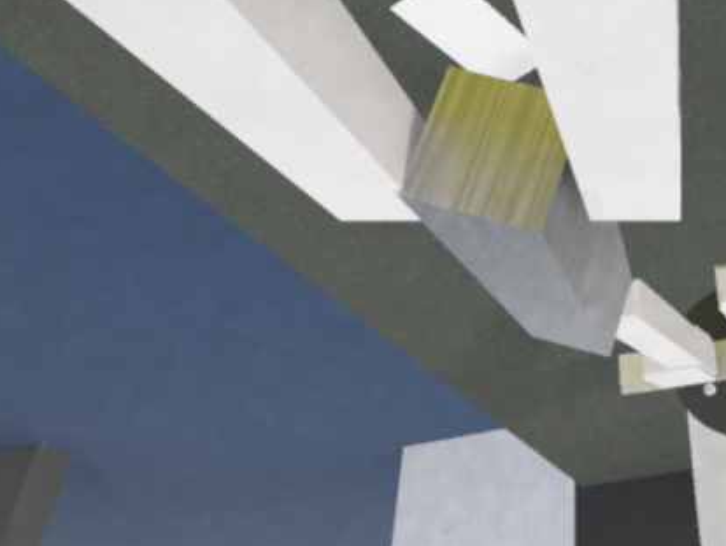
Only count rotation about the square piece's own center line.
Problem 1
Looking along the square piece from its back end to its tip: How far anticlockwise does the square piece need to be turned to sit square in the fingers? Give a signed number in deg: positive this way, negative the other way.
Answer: +15

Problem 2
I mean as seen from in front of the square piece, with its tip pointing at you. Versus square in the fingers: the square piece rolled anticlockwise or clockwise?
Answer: Anticlockwise

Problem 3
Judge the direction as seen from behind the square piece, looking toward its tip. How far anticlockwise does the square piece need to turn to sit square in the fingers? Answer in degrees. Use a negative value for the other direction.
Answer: +15

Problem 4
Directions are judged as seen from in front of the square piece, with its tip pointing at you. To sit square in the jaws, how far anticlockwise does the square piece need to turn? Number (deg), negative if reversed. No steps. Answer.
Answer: -15
